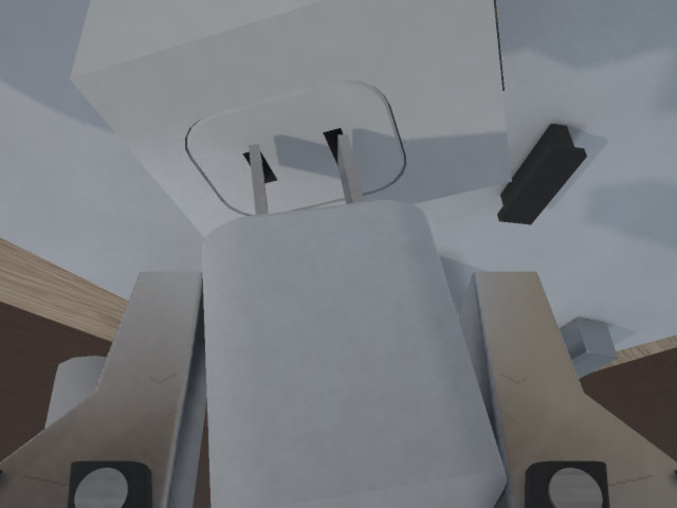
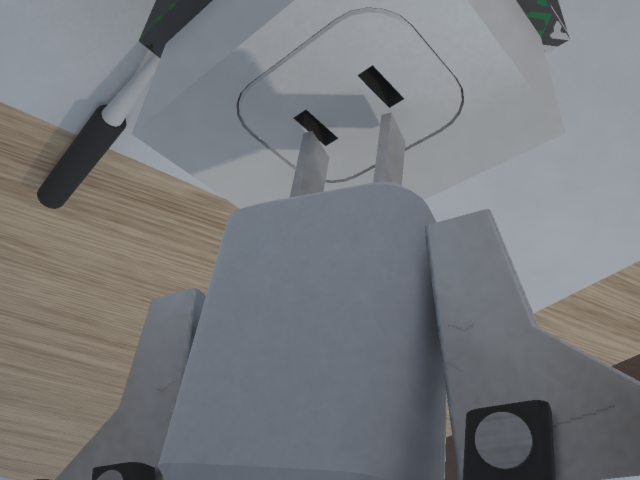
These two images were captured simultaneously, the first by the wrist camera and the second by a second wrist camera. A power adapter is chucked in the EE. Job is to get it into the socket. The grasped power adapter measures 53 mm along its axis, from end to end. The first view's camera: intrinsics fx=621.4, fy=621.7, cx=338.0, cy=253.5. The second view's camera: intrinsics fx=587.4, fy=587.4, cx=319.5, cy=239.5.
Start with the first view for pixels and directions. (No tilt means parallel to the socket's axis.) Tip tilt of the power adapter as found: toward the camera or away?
As found, the tip is tilted 2° away from the camera.
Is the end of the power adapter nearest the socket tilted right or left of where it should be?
left
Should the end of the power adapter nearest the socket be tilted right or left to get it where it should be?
right
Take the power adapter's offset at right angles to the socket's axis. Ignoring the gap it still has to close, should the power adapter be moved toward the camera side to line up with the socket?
No
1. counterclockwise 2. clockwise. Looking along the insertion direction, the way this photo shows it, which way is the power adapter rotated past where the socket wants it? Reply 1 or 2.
2
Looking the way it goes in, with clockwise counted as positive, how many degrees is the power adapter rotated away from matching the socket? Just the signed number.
+17
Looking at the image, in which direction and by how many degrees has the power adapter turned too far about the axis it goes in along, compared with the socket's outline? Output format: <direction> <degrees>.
clockwise 17
